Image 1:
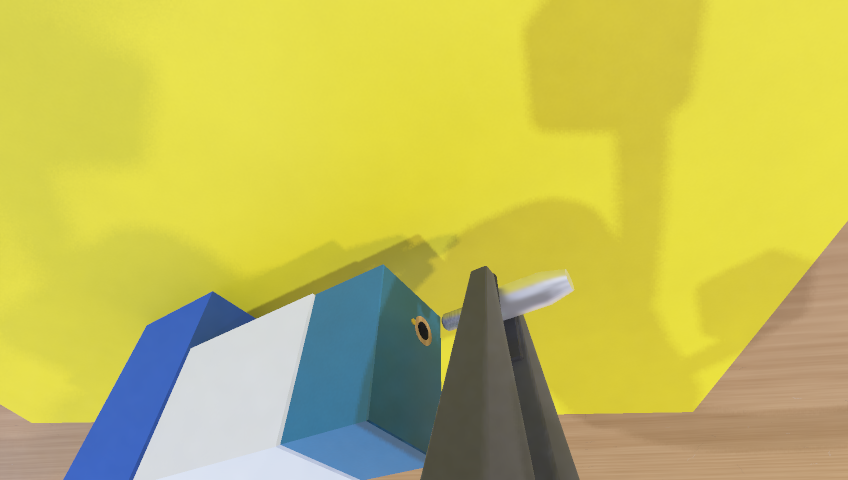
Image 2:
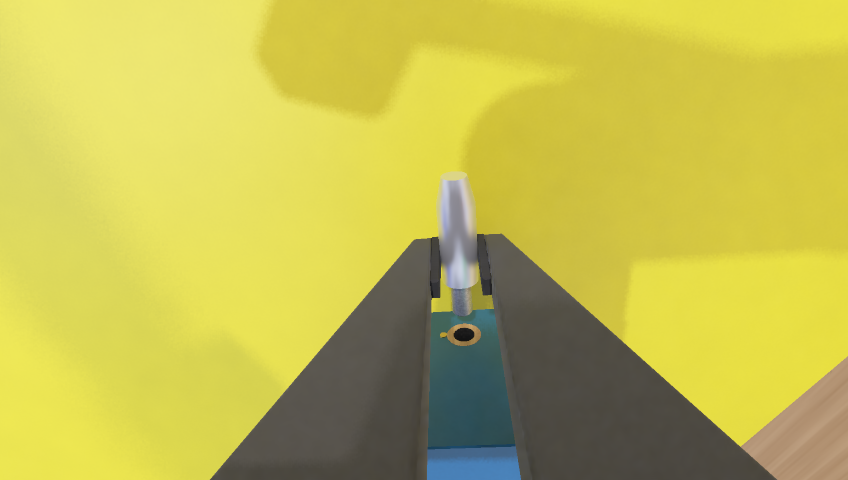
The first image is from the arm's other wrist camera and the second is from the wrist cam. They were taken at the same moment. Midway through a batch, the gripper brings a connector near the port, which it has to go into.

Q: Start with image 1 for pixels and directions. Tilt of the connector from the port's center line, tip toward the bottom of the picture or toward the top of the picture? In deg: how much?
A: 0°
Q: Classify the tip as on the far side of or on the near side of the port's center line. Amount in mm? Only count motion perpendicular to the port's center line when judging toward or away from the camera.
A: 0.1 mm to the far side
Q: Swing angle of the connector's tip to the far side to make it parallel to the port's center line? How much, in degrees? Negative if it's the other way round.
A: 0
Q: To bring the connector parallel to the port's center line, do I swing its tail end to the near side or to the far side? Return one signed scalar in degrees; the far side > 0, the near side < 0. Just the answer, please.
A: 0
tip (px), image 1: x=444, y=323
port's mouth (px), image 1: x=423, y=330
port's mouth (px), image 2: x=464, y=334
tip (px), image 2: x=462, y=312
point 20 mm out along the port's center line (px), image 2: x=459, y=274
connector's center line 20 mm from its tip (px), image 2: x=458, y=248
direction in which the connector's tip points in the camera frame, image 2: [0.09, 0.88, 0.46]
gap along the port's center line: 7.8 mm
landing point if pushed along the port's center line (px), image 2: x=464, y=334
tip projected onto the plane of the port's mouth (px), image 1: x=423, y=330
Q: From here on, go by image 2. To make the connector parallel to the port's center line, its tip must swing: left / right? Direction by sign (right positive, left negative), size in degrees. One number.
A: 0
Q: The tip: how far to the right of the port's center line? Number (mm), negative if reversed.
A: +0.1
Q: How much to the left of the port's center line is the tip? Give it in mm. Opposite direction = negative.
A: -0.1
